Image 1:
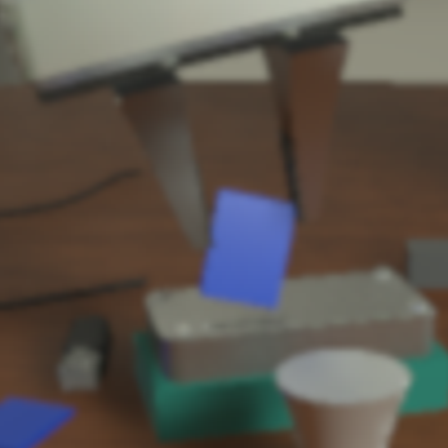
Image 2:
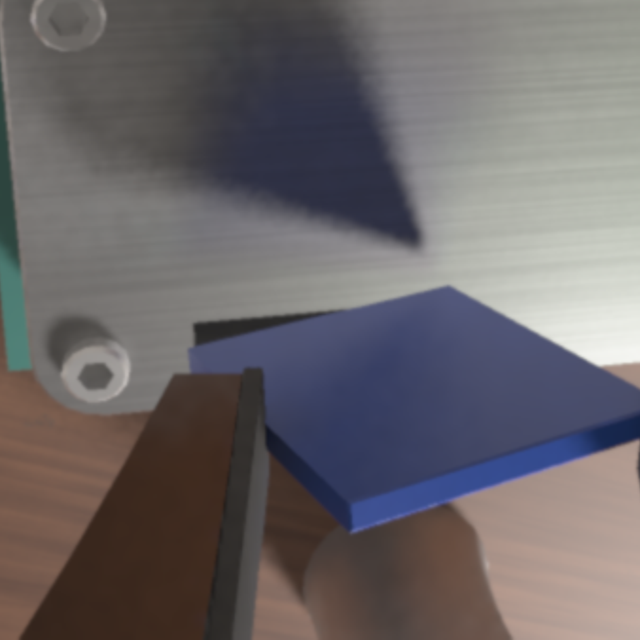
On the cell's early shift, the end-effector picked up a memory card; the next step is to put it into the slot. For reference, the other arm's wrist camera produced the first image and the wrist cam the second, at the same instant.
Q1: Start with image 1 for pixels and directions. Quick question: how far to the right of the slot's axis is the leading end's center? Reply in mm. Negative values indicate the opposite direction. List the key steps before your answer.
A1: Leading end at (237, 302), slot at (246, 322)
Gap along the axis ≈ 5.6 mm
Pushed straight in, it lands at (238, 319)
Its miss has a component of 7.8 px to the left
Scale that way ≈ 3.32 px/mm
Offset = 7.8 / 3.32 = 2.3 mm
So: -2.3
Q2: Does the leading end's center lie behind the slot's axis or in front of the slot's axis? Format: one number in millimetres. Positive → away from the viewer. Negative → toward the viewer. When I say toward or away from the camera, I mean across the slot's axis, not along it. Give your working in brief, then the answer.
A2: Image 1: leading end at (237, 302), slot at (246, 322)
Image 2: leading end at (324, 326), slot at (334, 325)
Let g be the gap along the axis, d the offset away from image 1's camera, and s the offset to the right in image 1
s ≈ -2.4 mm
In image 1 it looks 6.4 mm out along the axis: 0.94 g + 0.35 d = 6.4
In image 2 it looks -0.2 mm out along the axis: 0.55 g - 0.76 d + 0.34 s = -0.2
Solving: g = 5.6 mm, d = 3.2 mm
So: 3.2
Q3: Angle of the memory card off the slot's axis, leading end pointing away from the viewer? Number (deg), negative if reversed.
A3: -17
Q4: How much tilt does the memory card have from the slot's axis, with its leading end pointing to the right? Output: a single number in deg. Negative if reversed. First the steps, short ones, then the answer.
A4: Leading end at (237, 302)
30 mm back along its center line: (256, 204)
If it were straight, that would be at (234, 205)
The difference has a component of 21.9 px to the right
At about 3.38 px/mm, that's 21.9 / 3.38 = 6.5 mm
Its tail end leans asin(6.5 / 30) = 13° that way, so its leading end points to the left
So: -13
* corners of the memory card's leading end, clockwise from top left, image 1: (198, 294), (274, 308), (276, 309), (200, 295)
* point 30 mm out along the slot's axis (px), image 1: (243, 226)
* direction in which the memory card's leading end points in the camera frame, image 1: [-0.18, 0.98, 0.12]
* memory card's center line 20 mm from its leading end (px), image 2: (432, 404)
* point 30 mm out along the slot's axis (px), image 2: (393, 556)
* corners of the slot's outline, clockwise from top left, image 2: (193, 323), (469, 299), (468, 327), (194, 352)
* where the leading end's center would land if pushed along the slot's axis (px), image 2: (315, 292)
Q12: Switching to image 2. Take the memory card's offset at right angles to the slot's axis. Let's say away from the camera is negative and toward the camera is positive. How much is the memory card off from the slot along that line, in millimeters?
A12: +3.9 mm
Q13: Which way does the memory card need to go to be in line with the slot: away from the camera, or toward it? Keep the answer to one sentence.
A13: It needs to go away from the camera.
